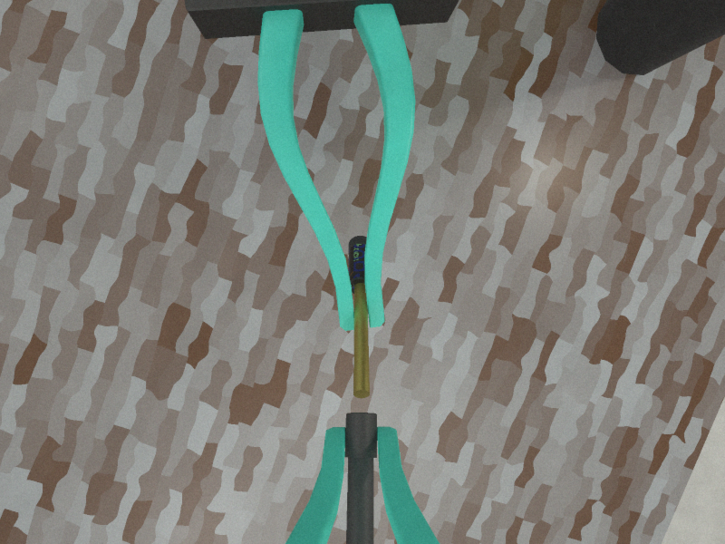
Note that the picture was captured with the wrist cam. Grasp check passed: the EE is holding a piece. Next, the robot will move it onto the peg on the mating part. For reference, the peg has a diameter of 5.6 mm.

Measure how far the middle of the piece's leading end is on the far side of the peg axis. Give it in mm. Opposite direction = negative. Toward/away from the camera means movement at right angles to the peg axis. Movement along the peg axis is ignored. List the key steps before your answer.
Leading end at (361, 413), peg at (361, 394)
Gap along the axis ≈ 6.1 mm
Pushed straight on, it lands at (361, 396)
Its miss has a component of 2.3 px to the far side
Scale that way ≈ 1.5 px/mm
Offset = 2.3 / 1.5 = 1.5 mm
Answer: 1.5
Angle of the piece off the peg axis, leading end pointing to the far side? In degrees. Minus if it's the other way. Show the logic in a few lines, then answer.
If it were straight, the piece would be seen about 64° from end-on
It's seen about 87° from end-on
Its back end leans 87 - 64 = 23° to the far side, so its leading end points to the near side
Answer: -23
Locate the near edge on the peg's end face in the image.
(361, 389)
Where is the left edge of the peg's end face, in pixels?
(353, 394)
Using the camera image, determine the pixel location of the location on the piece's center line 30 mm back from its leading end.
(360, 520)
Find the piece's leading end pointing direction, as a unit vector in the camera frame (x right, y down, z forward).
[0.01, -0.92, 0.40]
